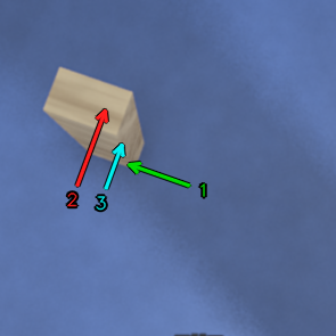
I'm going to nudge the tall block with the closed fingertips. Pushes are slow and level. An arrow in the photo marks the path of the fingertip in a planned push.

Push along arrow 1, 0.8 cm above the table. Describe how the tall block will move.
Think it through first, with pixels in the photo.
The push goes from (188, 185) to (129, 164).
In the photo, it goes mostly left.
The center of mass is at (106, 130). Projected to the push's height, it's at (116, 146).
The push's line passes below the center of mass.
Pushing left, below the center of mass, turns it clockwise.
Answer: It slides, and turns clockwise by about 5° (seen from above).
